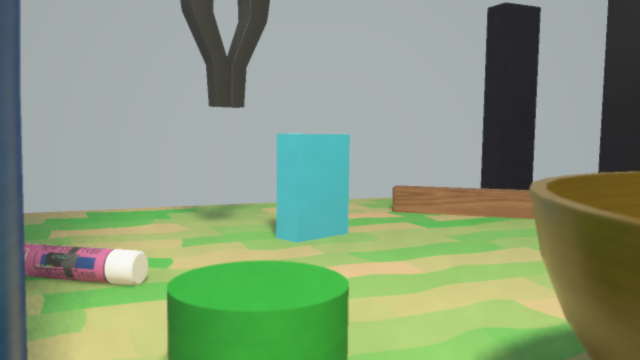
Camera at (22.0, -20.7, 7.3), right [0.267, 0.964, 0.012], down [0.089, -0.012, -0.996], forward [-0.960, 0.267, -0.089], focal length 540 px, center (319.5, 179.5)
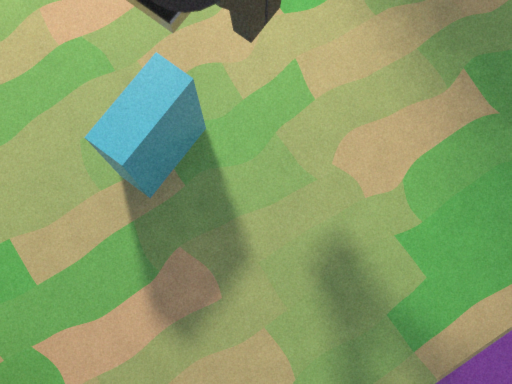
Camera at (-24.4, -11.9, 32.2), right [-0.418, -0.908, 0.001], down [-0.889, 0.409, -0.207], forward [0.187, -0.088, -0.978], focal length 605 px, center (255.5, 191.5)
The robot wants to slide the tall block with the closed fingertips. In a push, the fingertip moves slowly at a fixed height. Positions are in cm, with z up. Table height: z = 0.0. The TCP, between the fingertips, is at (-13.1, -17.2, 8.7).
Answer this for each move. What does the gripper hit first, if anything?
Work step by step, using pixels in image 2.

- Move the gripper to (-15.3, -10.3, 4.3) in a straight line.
Path of the gripper's tip: (256, 18) to (144, 157)
Height above the table: 8.7 cm to 4.3 cm
After 3.4 cm, a finger hits the tall block at (184, 88).
Answer: The tall block
